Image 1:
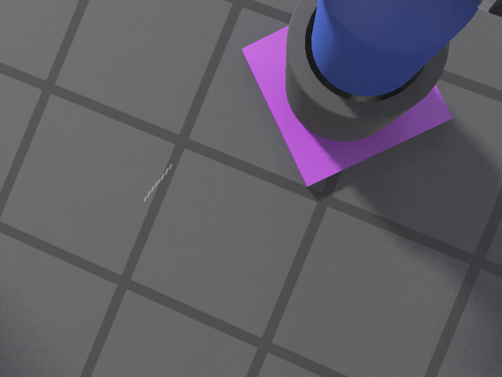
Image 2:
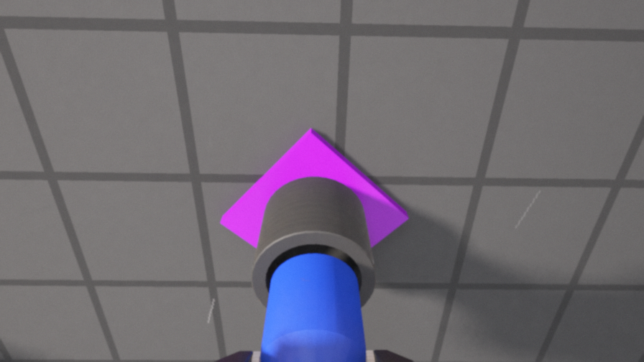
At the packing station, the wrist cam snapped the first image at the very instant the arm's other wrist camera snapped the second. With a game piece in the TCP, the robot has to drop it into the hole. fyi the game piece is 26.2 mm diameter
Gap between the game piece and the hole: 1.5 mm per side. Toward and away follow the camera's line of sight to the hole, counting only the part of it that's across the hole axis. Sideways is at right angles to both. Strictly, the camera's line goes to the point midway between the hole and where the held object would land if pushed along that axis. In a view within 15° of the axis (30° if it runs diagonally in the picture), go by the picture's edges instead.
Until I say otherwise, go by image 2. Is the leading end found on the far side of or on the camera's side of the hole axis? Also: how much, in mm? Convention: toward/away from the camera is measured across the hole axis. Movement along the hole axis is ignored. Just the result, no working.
Far side, 0.6 mm

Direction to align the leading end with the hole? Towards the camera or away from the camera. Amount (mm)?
Towards, 0.6 mm
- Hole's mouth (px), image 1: (367, 40)
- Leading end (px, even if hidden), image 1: (367, 41)
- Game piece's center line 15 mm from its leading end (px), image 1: (385, 9)
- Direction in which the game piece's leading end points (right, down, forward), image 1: [0.08, 0.04, 1.00]
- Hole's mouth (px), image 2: (313, 282)
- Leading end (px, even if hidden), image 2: (314, 286)
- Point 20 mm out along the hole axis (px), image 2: (313, 337)
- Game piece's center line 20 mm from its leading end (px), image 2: (313, 342)
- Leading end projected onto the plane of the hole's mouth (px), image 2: (314, 283)
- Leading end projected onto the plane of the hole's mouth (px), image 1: (366, 43)
